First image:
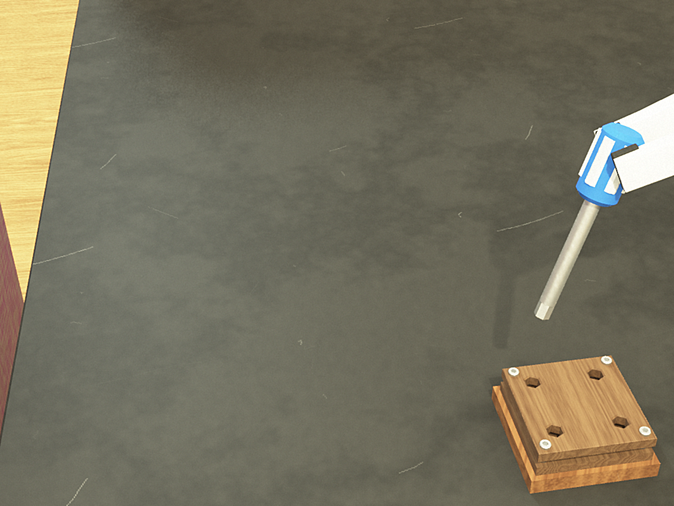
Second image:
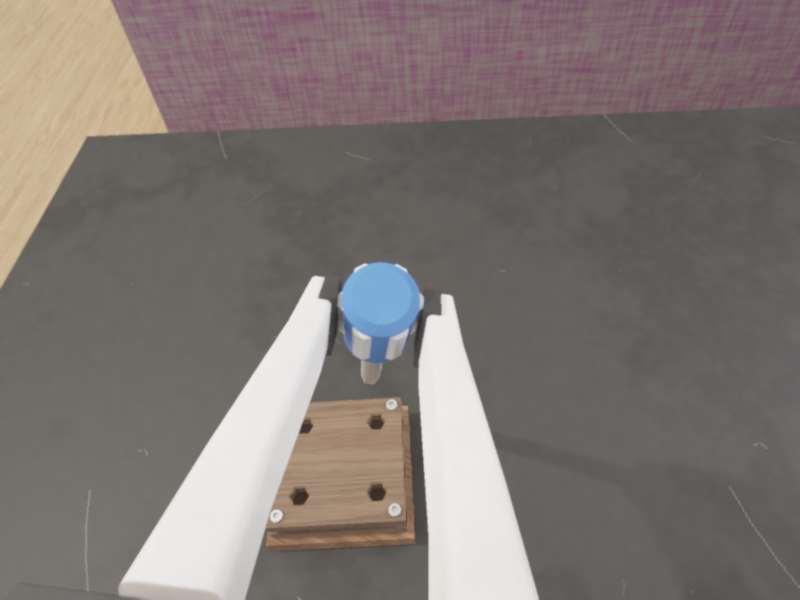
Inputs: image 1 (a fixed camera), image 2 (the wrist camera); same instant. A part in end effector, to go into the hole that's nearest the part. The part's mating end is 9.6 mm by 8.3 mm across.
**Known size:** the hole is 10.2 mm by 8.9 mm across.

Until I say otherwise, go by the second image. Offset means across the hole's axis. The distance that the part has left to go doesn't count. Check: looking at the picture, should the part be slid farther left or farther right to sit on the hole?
Farther left
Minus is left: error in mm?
1.3 mm
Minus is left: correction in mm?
-1.3 mm
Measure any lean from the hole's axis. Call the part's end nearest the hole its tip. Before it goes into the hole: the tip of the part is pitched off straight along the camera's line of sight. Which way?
Away from the lens
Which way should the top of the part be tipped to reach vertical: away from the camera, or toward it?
away
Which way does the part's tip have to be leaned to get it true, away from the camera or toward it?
Toward
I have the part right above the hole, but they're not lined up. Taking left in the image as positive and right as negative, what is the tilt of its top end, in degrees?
-4°
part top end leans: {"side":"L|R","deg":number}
{"side":"R","deg":4}
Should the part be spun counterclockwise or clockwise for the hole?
Counterclockwise
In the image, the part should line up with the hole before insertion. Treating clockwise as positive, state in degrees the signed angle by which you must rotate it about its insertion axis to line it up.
-9°
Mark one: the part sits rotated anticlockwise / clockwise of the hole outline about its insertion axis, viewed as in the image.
clockwise
